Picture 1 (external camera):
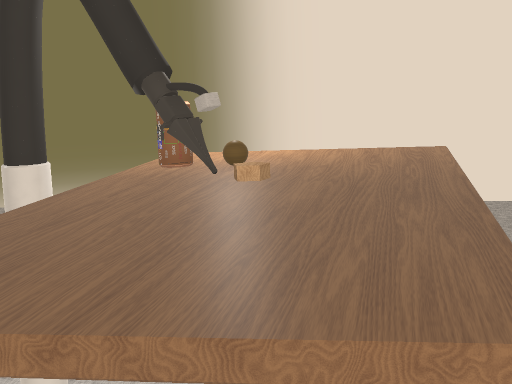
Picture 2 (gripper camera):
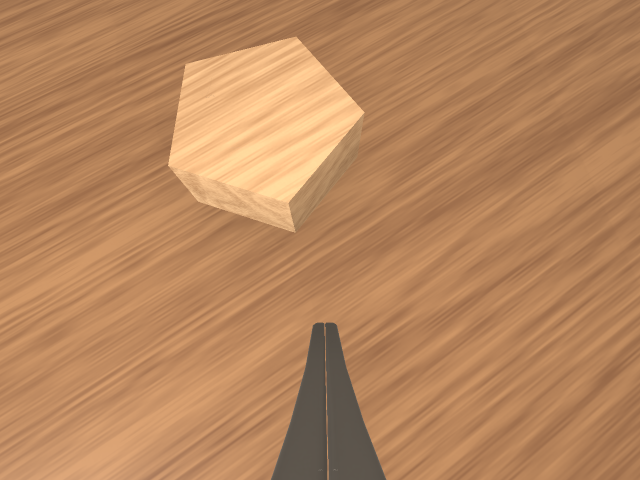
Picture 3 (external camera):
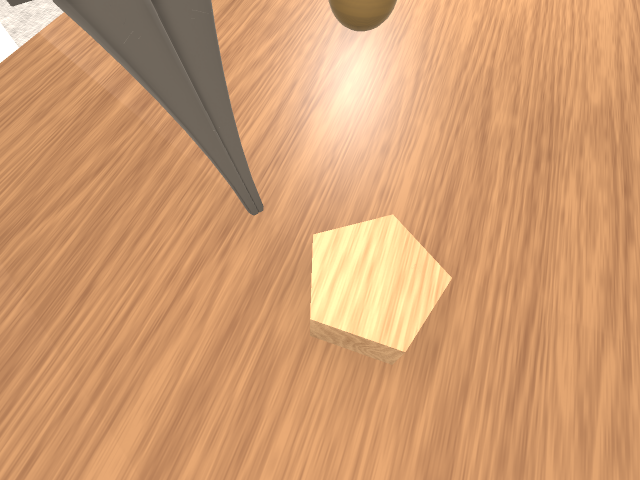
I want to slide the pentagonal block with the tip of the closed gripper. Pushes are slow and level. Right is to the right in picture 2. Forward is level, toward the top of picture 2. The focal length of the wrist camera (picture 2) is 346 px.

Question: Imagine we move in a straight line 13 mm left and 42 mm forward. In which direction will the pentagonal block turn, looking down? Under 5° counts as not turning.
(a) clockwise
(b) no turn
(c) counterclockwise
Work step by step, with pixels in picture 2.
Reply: The push goes from (324, 330) to (284, 197).
In picture 2, it goes mostly up.
The center of mass is at (267, 136). Projected to the push's height, it's at (268, 142).
The push's line passes through the center of mass.
Pushing up, through the center of mass, slides it with almost no turn.
Answer: b

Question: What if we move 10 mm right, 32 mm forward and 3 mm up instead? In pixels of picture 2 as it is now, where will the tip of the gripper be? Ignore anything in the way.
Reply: (358, 223)
